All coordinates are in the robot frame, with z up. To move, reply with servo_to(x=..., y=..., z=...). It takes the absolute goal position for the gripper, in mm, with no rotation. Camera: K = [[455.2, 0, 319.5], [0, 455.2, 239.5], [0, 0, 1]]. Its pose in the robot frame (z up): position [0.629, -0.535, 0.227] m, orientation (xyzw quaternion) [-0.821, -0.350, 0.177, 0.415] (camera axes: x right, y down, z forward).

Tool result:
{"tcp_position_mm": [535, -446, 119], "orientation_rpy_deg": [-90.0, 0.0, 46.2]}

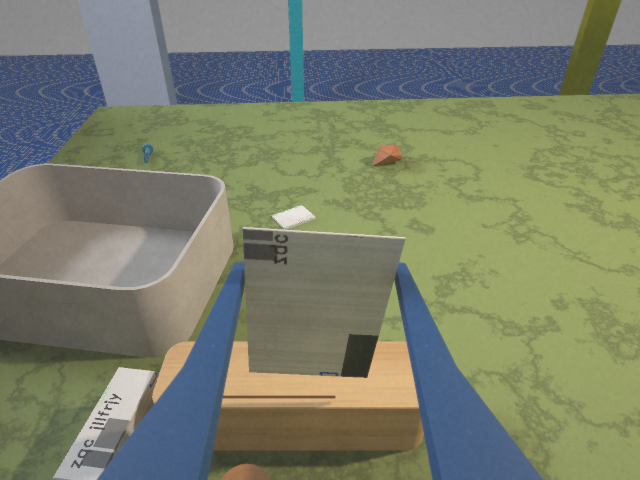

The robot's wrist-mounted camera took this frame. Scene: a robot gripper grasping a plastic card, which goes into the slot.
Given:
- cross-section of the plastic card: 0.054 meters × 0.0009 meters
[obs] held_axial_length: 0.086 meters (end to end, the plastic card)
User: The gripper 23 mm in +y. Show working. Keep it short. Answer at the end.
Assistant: Now at [535, -446, 119]
Move by [0, 23, 0]
x: 535 + 0 = 535
y: -446 + 23 = -423
z: 119 + 0 = 119
So: servo_to(x=535, y=-423, z=119)
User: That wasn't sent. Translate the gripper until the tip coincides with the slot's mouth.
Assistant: servo_to(x=525, y=-457, z=102)
